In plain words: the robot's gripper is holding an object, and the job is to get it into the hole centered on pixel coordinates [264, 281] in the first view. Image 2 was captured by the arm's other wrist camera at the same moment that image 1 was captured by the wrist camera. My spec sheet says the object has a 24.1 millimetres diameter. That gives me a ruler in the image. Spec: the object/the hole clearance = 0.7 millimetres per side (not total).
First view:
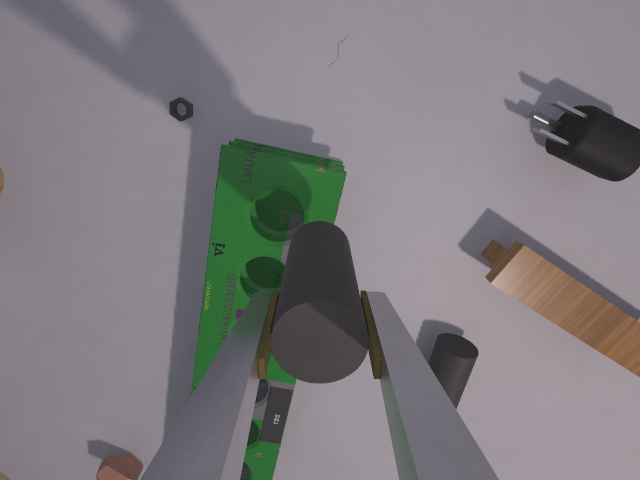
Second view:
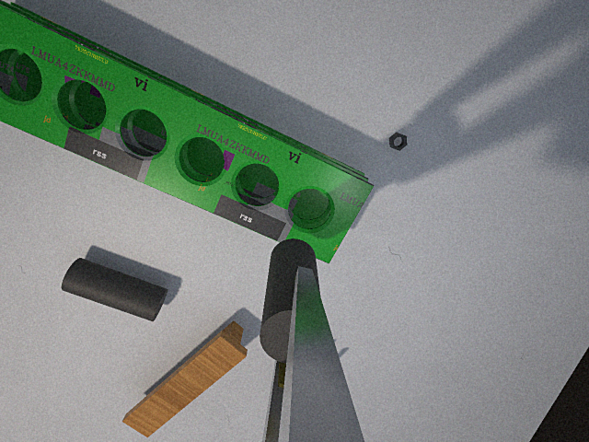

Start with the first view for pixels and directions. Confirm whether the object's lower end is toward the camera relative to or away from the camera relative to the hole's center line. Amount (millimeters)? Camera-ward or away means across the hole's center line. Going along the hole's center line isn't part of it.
toward, 32.4 mm

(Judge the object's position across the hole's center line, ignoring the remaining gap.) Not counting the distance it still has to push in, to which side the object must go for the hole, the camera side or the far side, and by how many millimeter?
To the far side, 32.4 mm.

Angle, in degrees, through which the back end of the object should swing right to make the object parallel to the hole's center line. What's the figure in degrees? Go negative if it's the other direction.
0

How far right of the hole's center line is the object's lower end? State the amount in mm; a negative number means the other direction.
21.1

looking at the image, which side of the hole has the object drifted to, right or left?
right
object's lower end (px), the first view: (319, 249)
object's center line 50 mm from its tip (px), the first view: (319, 316)
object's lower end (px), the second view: (293, 259)
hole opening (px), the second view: (256, 186)
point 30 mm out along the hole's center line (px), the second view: (250, 202)
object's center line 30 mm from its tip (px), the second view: (292, 289)
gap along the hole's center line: 27.8 mm
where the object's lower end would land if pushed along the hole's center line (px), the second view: (293, 238)
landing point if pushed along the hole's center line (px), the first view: (319, 227)
